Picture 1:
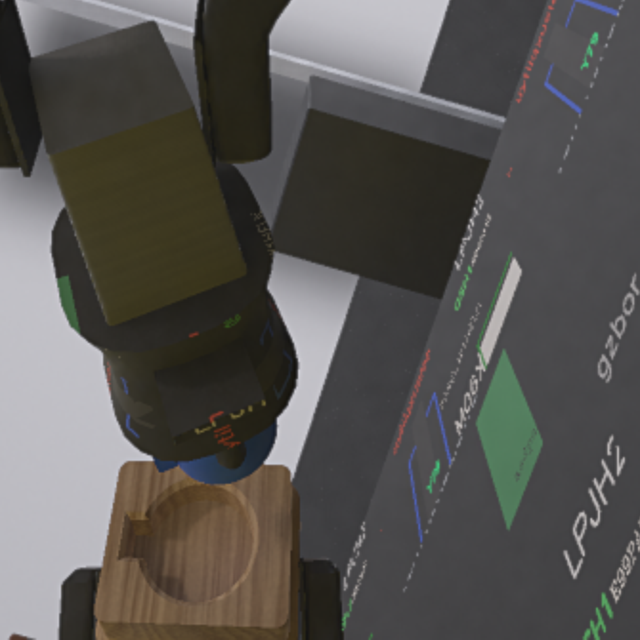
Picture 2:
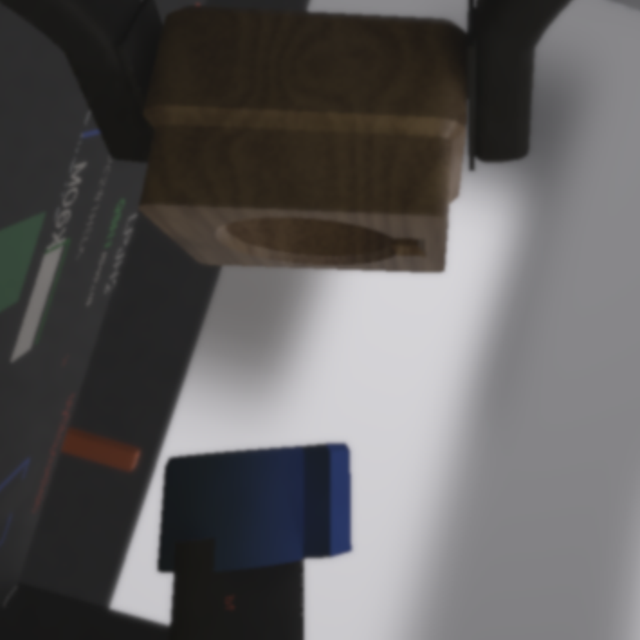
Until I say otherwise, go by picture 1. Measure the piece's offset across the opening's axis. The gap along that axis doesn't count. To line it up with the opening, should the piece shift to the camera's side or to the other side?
the camera's side
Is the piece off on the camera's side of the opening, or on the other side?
the other side
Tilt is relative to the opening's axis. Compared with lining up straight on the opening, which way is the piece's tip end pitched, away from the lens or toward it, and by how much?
Toward the lens, 3°
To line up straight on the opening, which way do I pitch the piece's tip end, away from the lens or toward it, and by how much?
Away from the lens, 3°
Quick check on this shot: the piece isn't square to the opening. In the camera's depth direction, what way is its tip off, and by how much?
Toward the camera, 3°
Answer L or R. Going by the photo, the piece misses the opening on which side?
R
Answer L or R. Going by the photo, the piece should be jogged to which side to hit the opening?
L
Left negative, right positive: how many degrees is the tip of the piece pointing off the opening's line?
6°
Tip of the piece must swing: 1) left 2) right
1
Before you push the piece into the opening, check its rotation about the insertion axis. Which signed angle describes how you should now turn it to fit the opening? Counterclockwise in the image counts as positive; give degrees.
-22°
